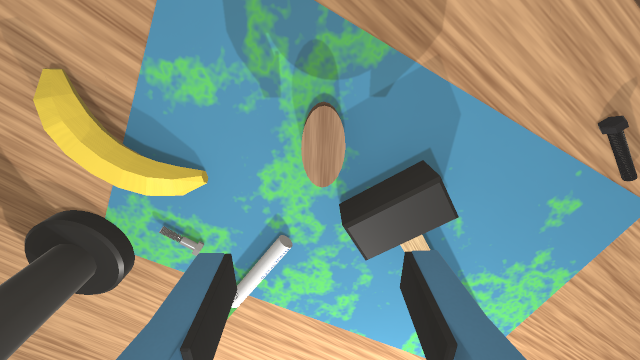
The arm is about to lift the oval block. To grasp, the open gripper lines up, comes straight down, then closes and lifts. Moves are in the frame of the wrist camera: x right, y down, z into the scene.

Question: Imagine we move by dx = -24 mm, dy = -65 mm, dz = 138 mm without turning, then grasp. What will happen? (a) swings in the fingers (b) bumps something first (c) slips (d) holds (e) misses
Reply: b

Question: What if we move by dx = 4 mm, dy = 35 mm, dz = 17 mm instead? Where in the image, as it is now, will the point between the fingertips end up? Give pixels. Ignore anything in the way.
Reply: (327, 340)

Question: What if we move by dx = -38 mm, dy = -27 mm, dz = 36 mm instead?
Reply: (241, 190)

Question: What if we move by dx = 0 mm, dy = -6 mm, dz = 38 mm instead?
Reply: (318, 233)

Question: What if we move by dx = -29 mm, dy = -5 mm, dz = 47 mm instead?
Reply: (263, 230)

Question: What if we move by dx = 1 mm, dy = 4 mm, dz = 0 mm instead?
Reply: (320, 280)

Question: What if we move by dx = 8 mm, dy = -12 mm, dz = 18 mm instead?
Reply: (337, 227)

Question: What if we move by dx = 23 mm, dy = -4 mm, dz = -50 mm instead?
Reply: (450, 344)
